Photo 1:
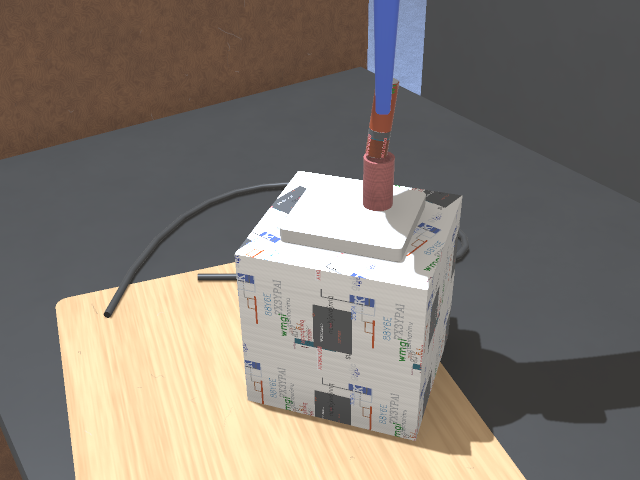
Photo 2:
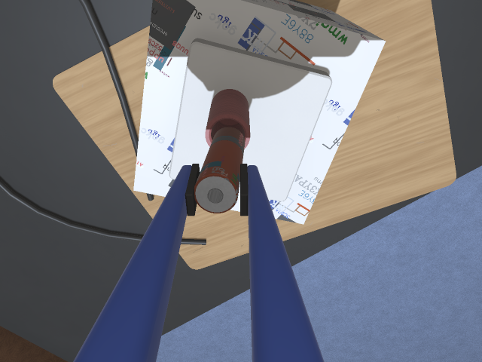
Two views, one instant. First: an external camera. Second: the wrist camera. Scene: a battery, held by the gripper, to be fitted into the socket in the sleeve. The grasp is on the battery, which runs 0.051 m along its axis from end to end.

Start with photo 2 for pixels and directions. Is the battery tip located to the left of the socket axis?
no

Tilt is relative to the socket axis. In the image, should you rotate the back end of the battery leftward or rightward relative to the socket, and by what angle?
Rightward, 4°

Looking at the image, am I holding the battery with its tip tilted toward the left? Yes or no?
No

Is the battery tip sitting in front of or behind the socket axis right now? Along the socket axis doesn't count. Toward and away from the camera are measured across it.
behind

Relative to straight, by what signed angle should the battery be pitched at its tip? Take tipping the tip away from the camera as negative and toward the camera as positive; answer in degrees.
+6°

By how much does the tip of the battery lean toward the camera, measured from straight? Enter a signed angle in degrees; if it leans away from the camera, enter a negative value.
-6°
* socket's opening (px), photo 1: [379, 156]
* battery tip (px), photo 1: [376, 154]
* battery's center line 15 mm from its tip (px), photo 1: [379, 132]
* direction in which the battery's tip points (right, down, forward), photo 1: [-0.11, 0.86, 0.51]
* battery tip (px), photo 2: [229, 142]
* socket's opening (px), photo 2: [227, 135]
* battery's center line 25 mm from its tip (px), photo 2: [223, 163]
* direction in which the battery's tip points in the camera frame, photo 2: [0.05, -0.44, 0.90]
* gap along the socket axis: 2 mm
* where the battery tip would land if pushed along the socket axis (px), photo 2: [229, 139]
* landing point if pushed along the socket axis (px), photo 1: [376, 157]

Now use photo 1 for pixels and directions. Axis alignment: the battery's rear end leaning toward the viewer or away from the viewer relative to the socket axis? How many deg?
3 degrees away
